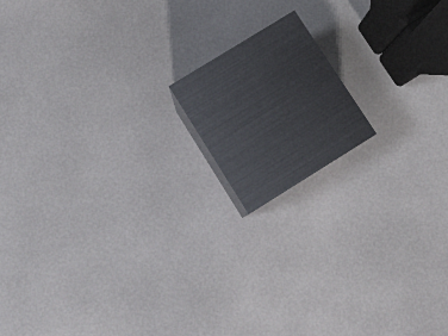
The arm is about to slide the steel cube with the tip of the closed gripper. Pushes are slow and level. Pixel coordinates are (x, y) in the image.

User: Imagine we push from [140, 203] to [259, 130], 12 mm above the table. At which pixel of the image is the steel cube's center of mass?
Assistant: [266, 122]

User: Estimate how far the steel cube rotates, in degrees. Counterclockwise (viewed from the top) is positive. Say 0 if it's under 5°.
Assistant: 0
